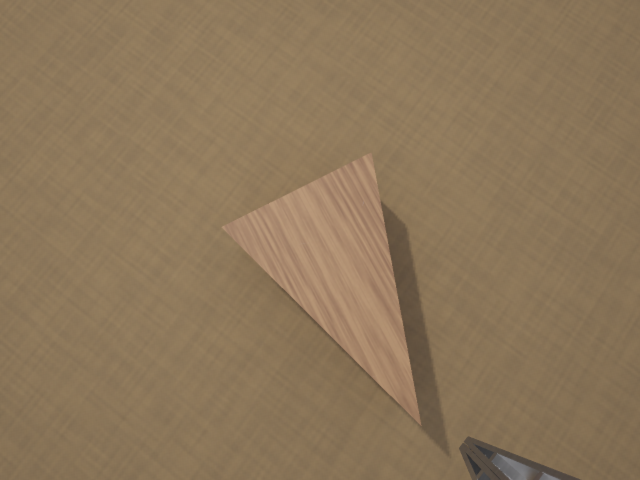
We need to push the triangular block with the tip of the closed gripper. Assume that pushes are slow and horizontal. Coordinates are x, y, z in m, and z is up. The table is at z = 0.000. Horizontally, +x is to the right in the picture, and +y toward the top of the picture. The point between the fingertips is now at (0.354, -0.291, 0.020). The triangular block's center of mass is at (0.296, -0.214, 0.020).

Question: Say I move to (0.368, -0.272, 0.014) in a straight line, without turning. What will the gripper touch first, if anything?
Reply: Nothing
